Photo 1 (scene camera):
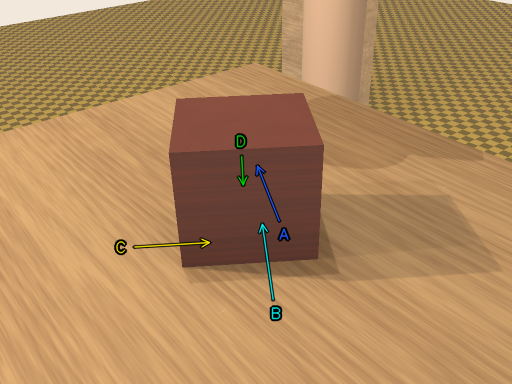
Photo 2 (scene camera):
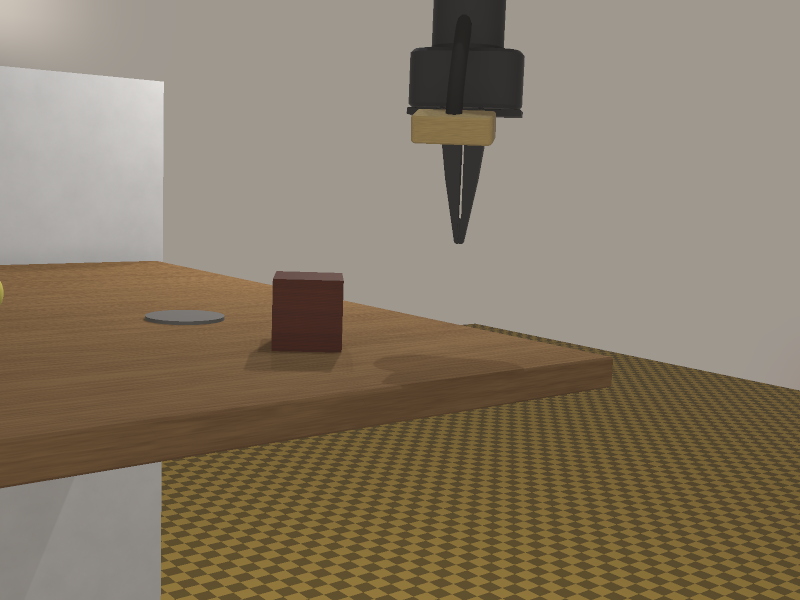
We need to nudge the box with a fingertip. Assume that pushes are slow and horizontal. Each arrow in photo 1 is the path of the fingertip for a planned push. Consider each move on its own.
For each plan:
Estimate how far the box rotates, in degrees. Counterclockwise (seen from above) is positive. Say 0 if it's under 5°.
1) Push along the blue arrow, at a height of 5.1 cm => 0
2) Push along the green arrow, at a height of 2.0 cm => 0
